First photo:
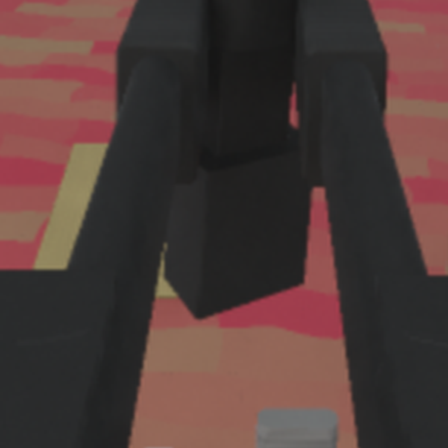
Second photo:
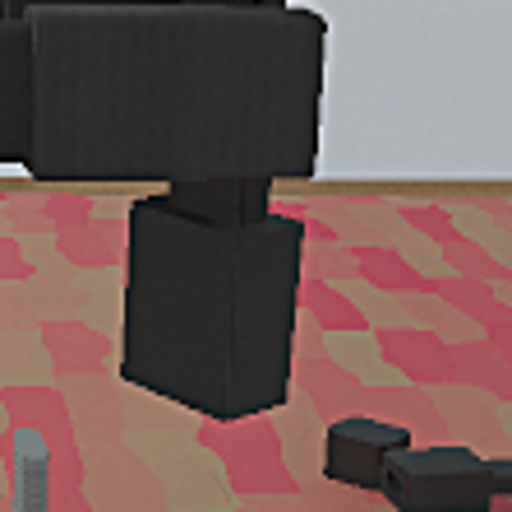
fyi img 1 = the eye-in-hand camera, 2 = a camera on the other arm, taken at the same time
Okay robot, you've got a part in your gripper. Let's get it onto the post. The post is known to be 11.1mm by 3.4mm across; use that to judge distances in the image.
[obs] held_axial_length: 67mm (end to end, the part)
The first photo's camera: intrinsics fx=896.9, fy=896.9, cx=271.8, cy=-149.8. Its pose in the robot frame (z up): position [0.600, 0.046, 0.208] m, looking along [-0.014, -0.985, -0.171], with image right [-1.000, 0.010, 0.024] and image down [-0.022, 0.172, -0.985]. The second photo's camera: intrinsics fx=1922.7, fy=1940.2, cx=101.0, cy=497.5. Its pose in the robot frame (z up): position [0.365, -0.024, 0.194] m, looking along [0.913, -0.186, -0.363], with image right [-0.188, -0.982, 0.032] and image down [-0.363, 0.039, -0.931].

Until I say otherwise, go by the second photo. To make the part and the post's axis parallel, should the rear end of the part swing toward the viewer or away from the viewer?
away

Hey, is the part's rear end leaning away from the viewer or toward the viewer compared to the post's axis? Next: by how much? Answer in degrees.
3° toward

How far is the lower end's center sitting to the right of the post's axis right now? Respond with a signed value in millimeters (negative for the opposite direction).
22.1

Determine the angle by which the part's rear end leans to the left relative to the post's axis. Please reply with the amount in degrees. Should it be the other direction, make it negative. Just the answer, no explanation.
-1

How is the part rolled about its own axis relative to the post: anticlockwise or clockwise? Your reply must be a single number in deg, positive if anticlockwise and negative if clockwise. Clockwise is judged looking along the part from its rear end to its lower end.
32

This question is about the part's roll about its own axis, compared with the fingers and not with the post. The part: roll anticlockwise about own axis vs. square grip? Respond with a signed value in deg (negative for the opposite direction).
32

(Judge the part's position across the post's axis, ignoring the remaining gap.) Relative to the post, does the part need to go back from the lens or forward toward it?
Forward toward the lens, 14.5 mm.
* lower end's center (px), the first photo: (233, 280)
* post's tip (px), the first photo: (297, 418)
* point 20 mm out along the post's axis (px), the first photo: (302, 286)
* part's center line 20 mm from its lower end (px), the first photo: (242, 166)
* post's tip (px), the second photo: (31, 443)
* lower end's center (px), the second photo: (202, 390)
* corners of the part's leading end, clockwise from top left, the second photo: (117, 378), (182, 359), (290, 404), (224, 424)
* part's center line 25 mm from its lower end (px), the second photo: (217, 207)
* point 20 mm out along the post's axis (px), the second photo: (34, 289)
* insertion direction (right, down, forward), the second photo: [-0.03, 0.93, 0.36]
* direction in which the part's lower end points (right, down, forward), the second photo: [-0.05, 0.91, 0.41]
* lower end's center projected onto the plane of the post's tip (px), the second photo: (201, 412)
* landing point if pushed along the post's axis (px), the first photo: (233, 297)

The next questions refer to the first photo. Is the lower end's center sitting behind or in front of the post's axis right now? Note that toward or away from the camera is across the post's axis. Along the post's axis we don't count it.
behind

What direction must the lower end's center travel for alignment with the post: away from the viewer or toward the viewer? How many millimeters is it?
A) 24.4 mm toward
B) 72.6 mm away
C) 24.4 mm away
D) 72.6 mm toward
A
